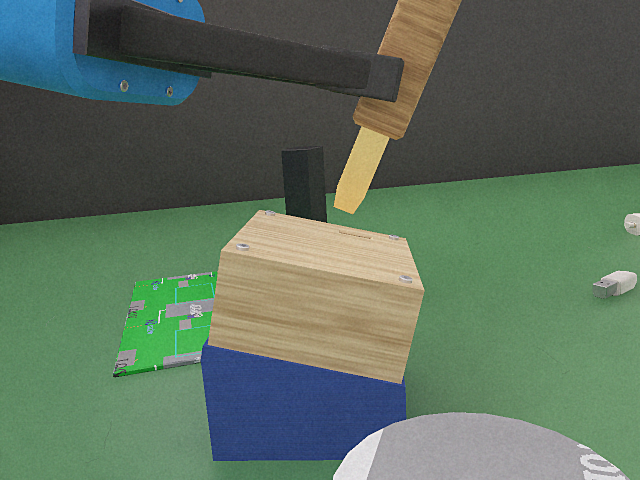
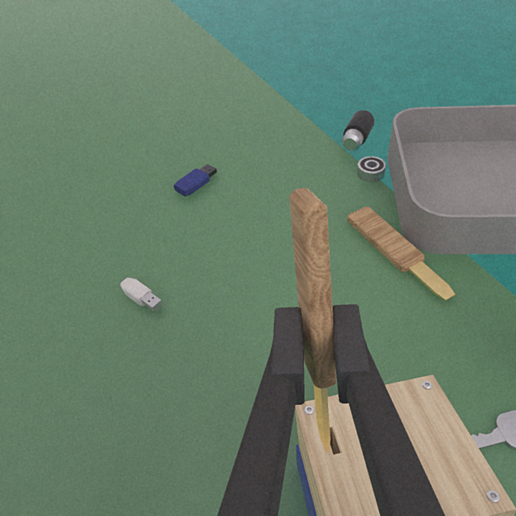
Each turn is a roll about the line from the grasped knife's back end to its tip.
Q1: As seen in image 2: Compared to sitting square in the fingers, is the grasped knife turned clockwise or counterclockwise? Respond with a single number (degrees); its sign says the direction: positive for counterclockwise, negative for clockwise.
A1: 14

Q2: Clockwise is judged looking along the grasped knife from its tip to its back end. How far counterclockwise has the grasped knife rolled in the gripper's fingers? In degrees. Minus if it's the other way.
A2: -14

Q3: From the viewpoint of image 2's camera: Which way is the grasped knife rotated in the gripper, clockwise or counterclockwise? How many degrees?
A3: counterclockwise, 14°

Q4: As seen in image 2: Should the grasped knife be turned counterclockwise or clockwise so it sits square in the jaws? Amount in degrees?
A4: clockwise, 14°
